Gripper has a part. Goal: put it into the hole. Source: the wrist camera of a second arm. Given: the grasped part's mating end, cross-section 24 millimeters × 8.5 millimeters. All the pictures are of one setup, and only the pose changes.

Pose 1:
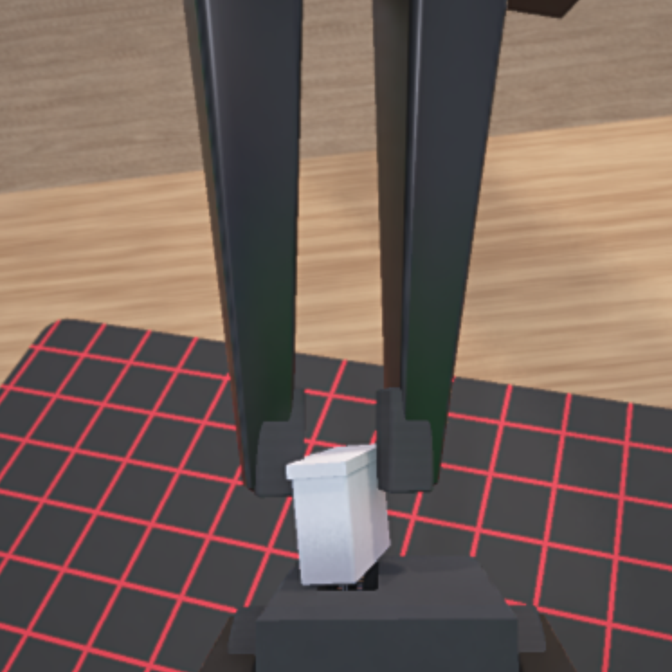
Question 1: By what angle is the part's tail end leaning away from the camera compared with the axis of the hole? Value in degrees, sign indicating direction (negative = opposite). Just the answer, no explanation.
-3

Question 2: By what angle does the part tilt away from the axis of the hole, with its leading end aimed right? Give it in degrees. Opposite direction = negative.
5

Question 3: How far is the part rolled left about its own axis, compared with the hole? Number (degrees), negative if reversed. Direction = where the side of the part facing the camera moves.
13
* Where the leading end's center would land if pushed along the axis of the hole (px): (349, 574)

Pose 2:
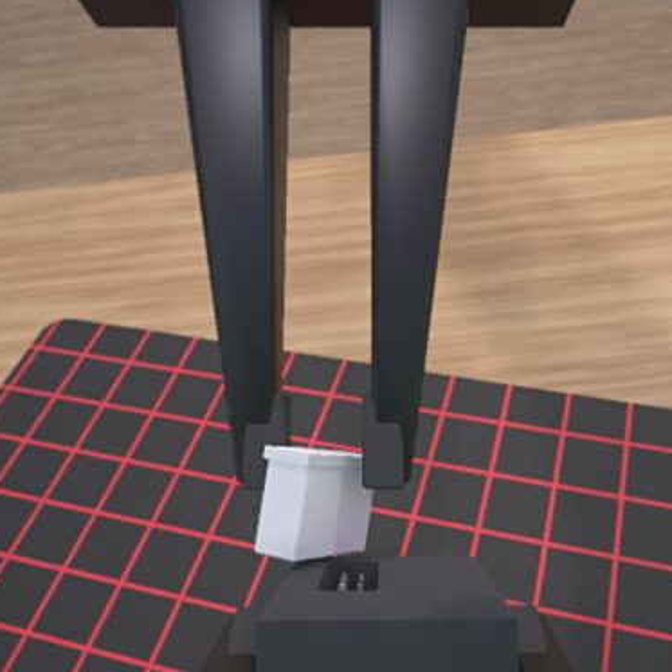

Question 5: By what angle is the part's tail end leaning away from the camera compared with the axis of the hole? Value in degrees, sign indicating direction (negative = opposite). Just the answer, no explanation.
-1

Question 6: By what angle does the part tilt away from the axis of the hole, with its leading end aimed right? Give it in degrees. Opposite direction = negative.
-9

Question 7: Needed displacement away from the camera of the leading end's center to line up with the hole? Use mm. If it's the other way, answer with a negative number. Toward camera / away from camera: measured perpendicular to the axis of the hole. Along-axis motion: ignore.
-15.5

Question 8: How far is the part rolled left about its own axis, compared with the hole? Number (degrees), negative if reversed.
28
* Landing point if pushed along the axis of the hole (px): (312, 559)

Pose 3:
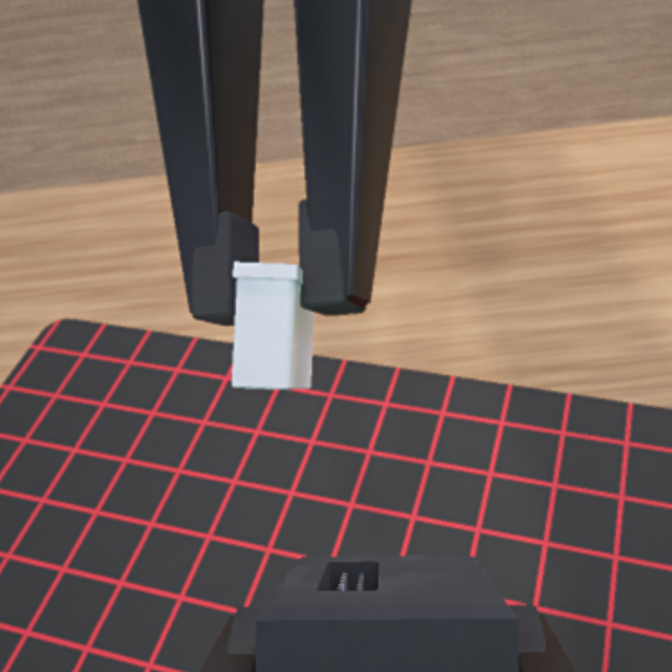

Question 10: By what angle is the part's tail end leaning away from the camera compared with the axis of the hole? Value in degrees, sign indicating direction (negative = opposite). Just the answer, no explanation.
-3

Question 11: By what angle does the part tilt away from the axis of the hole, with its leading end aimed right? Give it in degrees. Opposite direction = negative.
-2

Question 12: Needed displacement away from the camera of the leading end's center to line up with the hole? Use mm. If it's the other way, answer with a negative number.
3.0

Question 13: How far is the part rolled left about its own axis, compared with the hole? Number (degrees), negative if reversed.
2
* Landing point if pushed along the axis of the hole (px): (273, 580)

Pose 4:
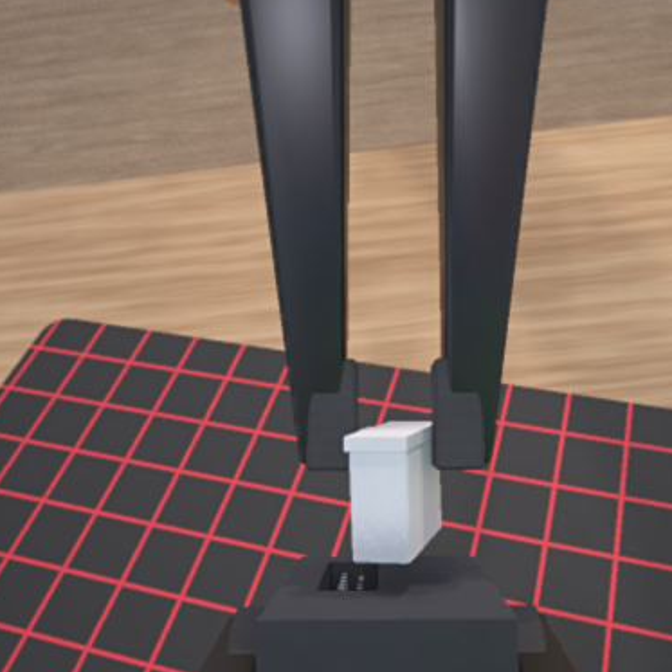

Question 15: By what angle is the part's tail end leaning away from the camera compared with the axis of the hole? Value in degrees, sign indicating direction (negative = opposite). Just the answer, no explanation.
-5

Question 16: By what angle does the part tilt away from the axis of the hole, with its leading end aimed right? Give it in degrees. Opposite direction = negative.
2

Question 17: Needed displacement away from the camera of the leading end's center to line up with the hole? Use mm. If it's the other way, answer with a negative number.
5.2

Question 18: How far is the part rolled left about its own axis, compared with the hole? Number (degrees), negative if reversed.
15
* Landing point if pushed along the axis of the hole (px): (401, 580)

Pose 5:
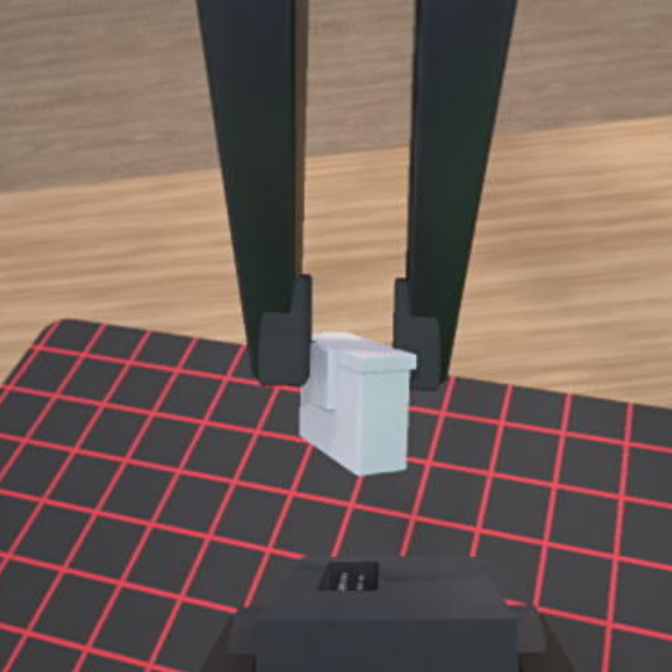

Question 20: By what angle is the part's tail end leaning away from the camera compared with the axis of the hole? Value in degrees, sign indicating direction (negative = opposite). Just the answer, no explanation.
-15

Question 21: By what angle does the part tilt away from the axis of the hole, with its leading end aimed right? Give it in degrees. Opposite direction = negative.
-1

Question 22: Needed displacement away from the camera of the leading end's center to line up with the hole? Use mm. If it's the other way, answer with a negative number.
-0.1

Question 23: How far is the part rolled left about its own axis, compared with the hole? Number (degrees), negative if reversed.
-28
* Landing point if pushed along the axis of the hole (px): (349, 574)

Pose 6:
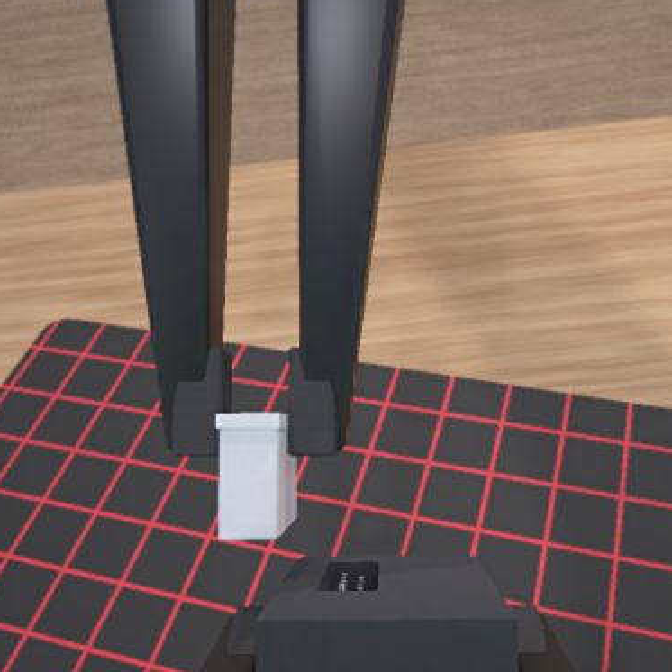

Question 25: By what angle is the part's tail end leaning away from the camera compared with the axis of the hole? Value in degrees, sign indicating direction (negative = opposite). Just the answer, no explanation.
0

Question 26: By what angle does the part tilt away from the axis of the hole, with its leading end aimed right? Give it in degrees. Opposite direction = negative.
0

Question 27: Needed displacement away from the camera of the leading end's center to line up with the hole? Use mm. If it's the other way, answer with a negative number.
1.7

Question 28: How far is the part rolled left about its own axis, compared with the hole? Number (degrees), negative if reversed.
0
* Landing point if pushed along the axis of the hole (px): (260, 579)
